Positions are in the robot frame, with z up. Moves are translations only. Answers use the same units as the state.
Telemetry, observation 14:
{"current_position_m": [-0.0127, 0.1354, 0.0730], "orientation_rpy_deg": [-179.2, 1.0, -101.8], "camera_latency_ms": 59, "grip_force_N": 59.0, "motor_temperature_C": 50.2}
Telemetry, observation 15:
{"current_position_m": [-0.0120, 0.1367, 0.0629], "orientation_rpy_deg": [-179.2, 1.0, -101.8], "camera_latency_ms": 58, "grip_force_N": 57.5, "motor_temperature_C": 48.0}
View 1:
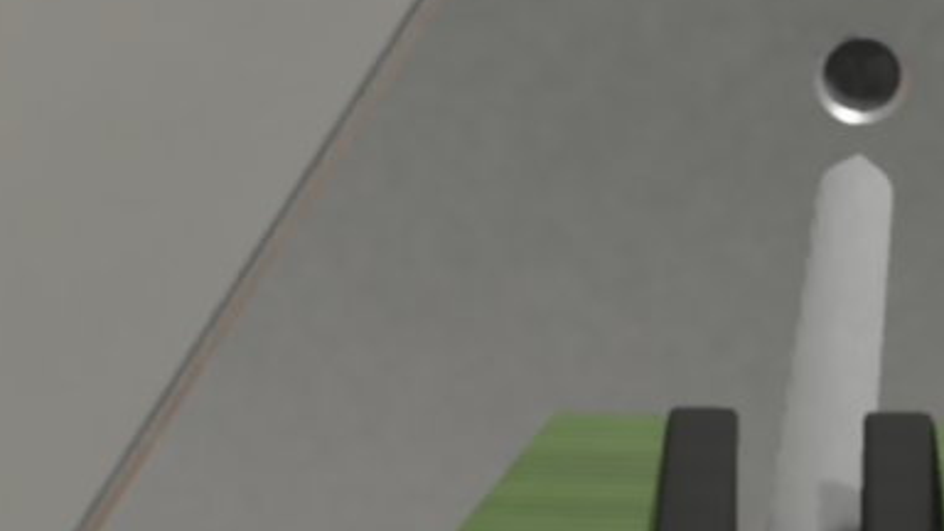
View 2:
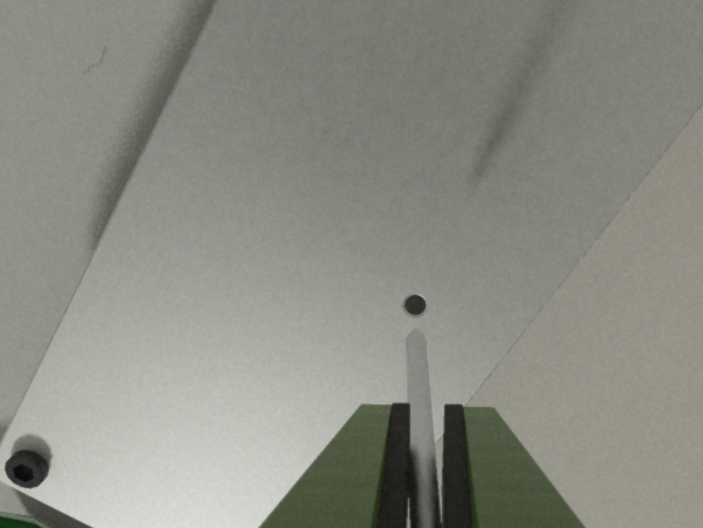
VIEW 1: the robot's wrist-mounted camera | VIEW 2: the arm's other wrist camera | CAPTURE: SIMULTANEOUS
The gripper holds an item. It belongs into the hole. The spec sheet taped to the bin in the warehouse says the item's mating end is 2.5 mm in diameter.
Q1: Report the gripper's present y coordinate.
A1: 0.1367 m

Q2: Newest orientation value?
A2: [-179.2, 1.0, -101.8]
